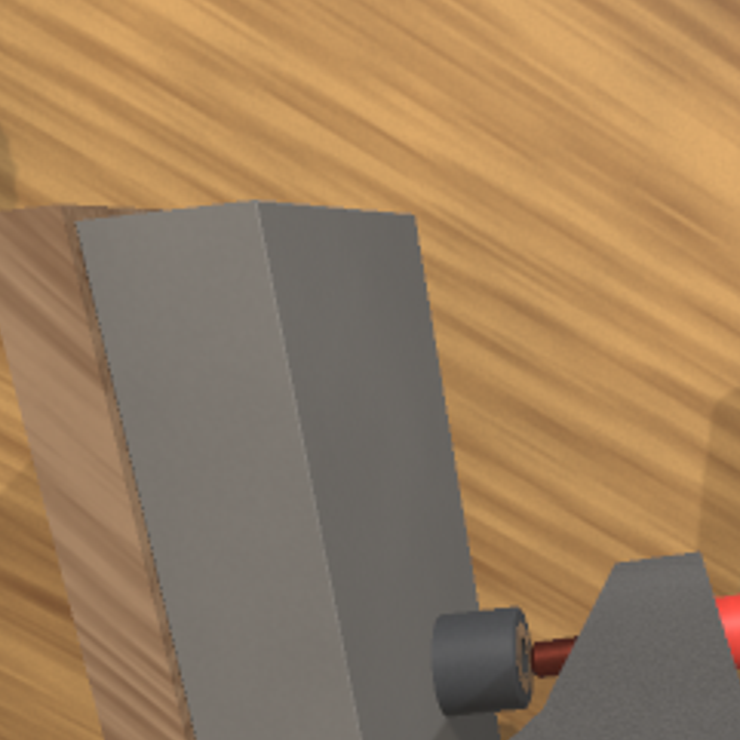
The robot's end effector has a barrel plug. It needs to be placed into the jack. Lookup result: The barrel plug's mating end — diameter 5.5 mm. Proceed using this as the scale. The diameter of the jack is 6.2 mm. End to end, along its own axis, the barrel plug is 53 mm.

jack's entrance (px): (523, 657)
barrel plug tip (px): (532, 660)
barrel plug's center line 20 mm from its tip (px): (663, 642)
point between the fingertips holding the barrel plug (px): (669, 627)
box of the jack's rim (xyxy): [519, 636, 527, 677]
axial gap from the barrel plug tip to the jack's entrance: 1.3 mm
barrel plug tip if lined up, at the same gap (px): (532, 656)
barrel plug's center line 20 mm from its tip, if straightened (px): (664, 646)
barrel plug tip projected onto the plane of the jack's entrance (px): (524, 661)
